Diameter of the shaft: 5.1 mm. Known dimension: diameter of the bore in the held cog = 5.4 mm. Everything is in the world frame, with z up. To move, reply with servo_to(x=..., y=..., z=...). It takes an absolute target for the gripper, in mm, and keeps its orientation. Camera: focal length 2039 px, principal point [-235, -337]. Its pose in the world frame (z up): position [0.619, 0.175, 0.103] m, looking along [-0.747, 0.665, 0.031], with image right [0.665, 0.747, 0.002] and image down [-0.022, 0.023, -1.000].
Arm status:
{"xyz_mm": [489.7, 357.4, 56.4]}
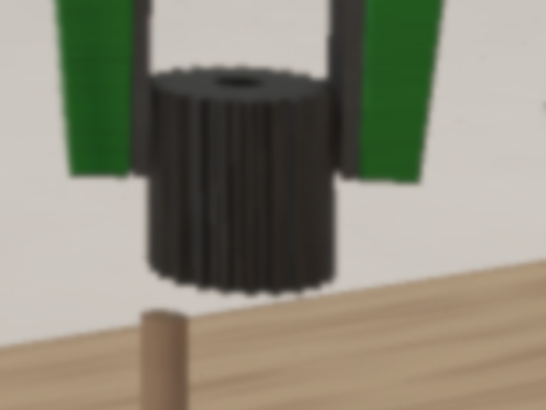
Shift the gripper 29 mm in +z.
servo_to(x=489.7, y=357.4, z=85.4)
